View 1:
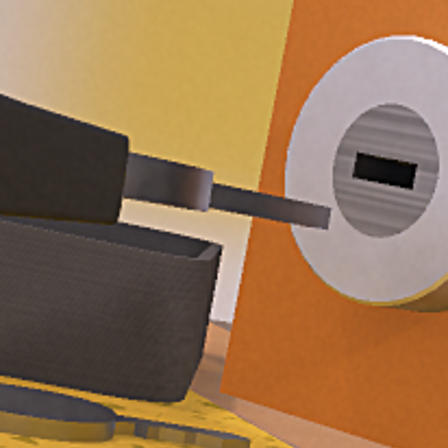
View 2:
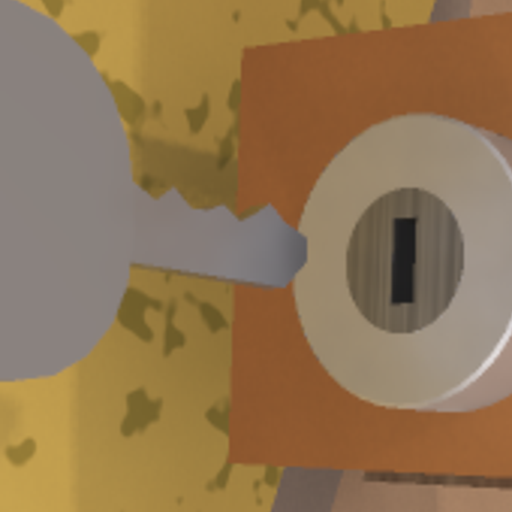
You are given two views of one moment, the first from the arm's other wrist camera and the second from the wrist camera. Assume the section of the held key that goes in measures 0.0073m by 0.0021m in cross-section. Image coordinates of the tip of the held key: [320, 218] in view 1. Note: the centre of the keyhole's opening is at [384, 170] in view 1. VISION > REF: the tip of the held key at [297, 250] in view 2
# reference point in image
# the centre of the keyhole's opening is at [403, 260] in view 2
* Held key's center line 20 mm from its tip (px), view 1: [170, 187]
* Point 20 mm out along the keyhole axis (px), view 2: [261, 231]
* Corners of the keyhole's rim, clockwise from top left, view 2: [393, 218], [416, 217], [413, 303], [390, 303]
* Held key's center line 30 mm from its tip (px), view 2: [38, 199]
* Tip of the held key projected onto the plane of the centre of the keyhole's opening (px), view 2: [353, 261]
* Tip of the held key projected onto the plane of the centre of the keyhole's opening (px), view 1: [372, 228]
